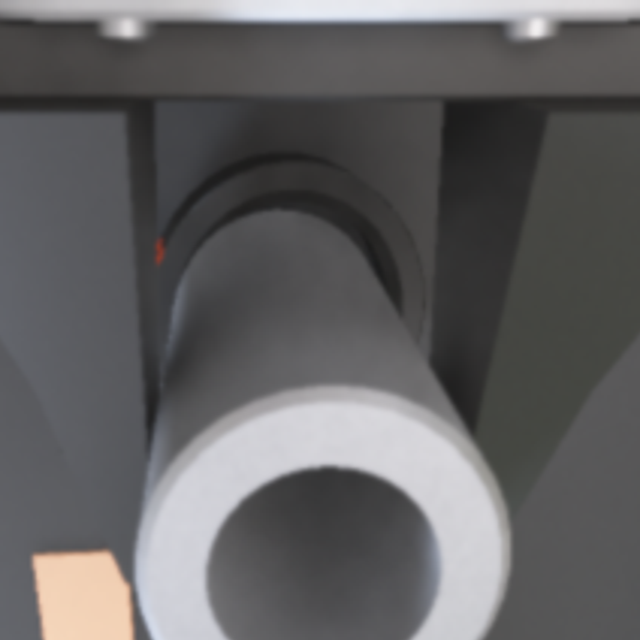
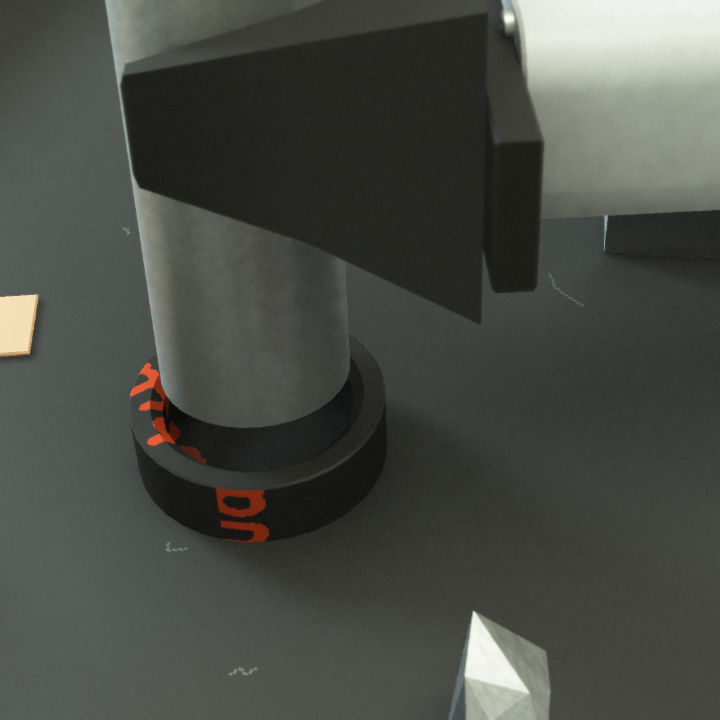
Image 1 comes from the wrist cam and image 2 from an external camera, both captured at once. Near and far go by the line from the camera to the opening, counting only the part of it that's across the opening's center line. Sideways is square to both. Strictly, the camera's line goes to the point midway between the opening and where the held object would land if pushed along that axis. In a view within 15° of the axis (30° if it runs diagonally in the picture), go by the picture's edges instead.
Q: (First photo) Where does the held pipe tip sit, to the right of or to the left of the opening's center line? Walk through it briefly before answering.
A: Tip at (276, 325), opening at (288, 318)
Gap along the axis ≈ 4.2 mm
Pushed straight in, it lands at (273, 318)
Its miss has a component of 13.9 px left
Scale that way ≈ 6.31 px/mm
Offset = 13.9 / 6.31 = 2.2 mm
So: left
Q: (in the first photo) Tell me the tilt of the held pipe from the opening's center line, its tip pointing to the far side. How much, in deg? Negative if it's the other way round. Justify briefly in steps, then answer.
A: Tip at (276, 325)
50 mm back along its center line: (295, 426)
If it were straight, that would be at (330, 426)
The difference has a component of 18.6 px to the near side
At about 7.89 px/mm, that's 18.6 / 7.89 = 2.4 mm
Its back end leans asin(2.4 / 50) = 3° that way, so its tip points to the far side
So: +3
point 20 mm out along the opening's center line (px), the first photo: (307, 350)
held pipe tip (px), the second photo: (255, 367)
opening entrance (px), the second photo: (257, 394)
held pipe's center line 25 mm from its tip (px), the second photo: (243, 247)
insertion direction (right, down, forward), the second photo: [0.03, 0.74, 0.67]
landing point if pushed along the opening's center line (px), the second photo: (257, 384)
